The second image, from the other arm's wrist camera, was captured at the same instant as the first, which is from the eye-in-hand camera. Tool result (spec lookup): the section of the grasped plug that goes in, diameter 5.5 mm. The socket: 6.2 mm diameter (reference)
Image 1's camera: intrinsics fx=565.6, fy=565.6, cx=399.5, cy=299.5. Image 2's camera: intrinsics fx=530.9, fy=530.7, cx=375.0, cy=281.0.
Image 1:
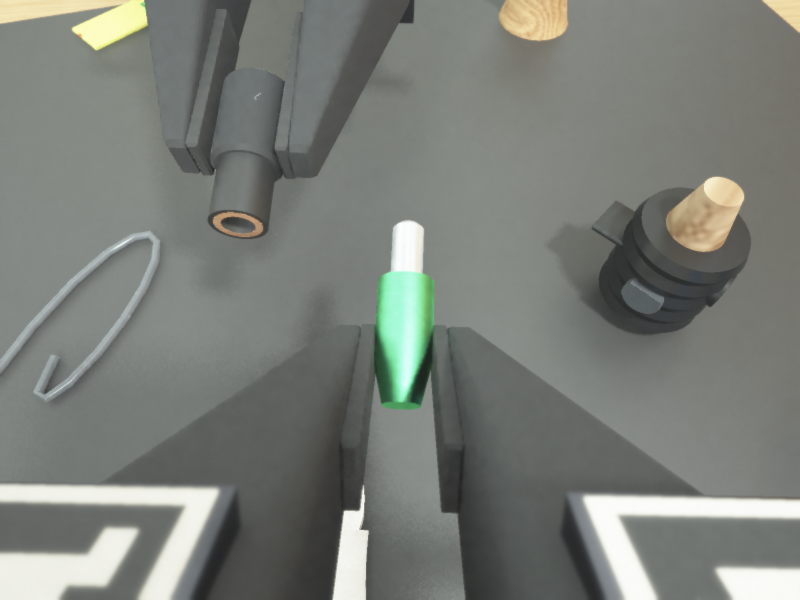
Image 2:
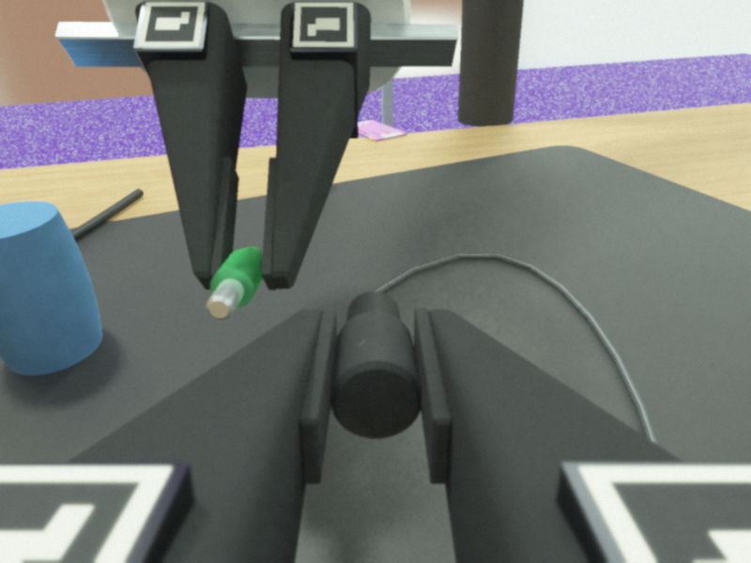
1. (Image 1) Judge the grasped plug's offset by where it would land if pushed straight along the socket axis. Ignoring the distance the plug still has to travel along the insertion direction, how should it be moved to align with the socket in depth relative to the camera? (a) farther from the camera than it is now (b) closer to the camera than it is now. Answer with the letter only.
a
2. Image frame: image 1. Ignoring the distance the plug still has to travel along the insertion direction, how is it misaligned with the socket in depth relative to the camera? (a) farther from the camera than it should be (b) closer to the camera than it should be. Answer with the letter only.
b
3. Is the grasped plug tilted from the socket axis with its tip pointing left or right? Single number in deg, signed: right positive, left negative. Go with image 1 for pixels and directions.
+1
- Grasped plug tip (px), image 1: [408, 225]
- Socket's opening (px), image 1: [238, 225]
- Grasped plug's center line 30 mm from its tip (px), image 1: [401, 392]
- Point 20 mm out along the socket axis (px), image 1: [222, 329]
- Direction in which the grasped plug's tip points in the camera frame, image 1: [0.04, -0.93, 0.37]
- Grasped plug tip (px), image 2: [218, 309]
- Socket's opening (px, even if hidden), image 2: [373, 315]
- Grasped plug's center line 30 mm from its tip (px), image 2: [250, 260]
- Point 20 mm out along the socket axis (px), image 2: [371, 280]
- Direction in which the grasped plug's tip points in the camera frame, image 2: [0.01, 0.36, -0.93]
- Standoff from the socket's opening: 0.2 mm
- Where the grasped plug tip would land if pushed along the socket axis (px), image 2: [218, 309]
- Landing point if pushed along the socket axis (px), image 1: [408, 225]
